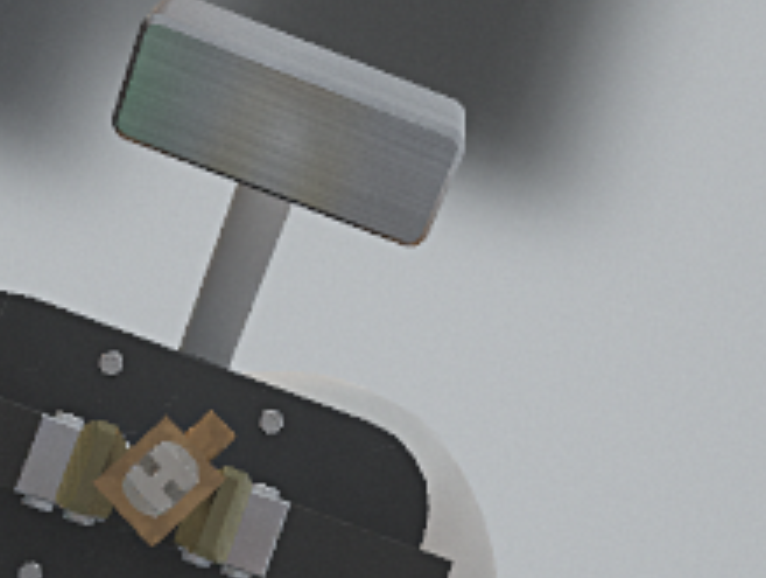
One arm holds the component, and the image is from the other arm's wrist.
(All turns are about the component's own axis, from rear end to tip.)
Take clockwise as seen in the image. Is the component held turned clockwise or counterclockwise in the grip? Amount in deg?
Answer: Clockwise, 27 deg
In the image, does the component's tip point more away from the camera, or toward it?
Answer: Toward
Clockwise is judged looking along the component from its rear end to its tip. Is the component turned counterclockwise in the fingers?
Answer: Yes
